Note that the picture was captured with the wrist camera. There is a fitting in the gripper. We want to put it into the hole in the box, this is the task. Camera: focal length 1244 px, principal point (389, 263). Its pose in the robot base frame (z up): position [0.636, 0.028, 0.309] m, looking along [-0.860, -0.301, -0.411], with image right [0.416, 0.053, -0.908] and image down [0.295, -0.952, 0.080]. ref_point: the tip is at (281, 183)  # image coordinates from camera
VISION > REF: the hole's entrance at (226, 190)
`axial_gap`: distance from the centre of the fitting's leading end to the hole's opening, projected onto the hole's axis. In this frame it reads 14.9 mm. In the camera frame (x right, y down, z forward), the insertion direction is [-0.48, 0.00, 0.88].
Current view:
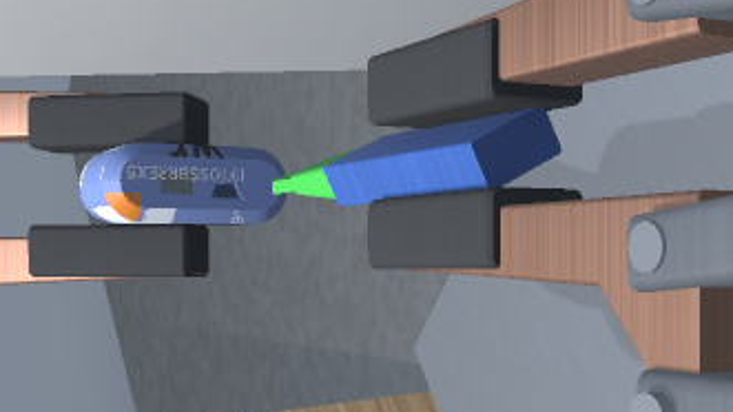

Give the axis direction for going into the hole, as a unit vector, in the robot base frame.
[-0.95, -0.29, 0.08]
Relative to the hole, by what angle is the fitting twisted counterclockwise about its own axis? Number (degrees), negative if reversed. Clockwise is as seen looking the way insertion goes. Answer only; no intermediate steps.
27
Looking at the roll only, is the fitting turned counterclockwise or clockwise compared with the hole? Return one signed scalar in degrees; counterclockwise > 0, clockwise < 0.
27
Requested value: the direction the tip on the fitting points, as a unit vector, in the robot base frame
[-0.95, -0.29, 0.08]
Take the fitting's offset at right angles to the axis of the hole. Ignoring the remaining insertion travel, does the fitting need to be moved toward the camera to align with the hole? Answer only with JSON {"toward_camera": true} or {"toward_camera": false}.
{"toward_camera": true}
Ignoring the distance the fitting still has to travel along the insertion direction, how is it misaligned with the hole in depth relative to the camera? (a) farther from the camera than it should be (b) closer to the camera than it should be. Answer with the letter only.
a
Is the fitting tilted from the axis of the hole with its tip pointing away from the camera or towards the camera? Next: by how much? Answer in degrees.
0 degrees
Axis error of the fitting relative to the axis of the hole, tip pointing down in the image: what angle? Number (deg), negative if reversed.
0
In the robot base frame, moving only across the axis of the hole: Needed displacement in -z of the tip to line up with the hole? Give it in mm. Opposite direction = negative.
-3.6
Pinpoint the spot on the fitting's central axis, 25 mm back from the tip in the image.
(352, 172)
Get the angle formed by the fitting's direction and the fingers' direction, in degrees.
0
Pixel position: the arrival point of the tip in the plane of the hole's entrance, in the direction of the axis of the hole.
(245, 188)
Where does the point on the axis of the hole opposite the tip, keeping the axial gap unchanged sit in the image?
(260, 185)
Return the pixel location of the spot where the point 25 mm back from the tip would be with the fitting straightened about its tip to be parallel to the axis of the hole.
(352, 172)
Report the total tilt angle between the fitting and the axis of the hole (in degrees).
0
